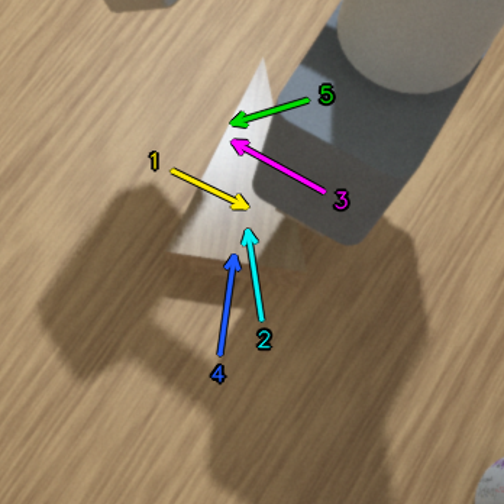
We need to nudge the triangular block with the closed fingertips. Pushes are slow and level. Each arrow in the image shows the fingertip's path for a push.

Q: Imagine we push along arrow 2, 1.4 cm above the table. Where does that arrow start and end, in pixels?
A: From (261, 319) to (247, 231)

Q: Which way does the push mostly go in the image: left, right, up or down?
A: up

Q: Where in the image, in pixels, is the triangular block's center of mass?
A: (242, 199)

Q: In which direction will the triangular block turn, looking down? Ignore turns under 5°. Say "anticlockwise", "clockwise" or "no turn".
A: no turn
